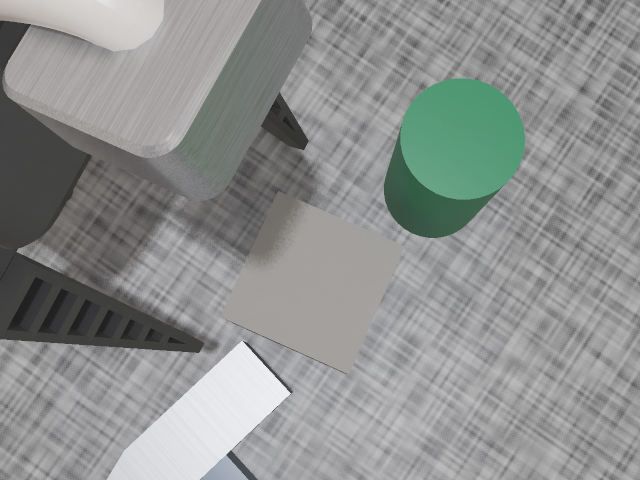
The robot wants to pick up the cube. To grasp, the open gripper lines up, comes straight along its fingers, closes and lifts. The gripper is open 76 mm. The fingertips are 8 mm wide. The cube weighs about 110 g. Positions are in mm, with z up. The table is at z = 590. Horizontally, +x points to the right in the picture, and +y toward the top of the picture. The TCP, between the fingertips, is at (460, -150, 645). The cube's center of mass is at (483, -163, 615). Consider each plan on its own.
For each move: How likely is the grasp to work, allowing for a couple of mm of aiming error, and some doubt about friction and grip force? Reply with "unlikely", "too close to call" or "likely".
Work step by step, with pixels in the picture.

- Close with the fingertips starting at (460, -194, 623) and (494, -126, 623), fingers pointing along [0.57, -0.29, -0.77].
Open fingertips: (249, 370) and (341, 189)
Their height above the table: 33 mm
Way in: clear.
The fingers overlap it by 25 mm from their tips.
Width at the pads: 50 mm
Once gripped, the pads press on it head-on.
Weight: about 110 g
Center of mass: (313, 287)
The pads can hold that.
Answer: likely

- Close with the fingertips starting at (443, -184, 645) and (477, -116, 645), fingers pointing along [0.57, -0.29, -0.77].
Open fingertips: (197, 338) and (296, 148)
Their height above the table: 55 mm
Way in: clear.
Between the pads: nothing. They close 4 mm short of it.
Answer: unlikely

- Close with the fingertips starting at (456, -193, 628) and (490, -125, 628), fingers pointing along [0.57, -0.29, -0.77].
Open fingertips: (239, 367) and (332, 184)
Their height above the table: 38 mm
Way in: clear.
The fingers overlap it by 19 mm from their tips.
Width at the pads: 50 mm
Once gripped, the pads press on it head-on.
Weight: about 110 g
Center of mass: (313, 287)
The pads can hold that.
Answer: likely
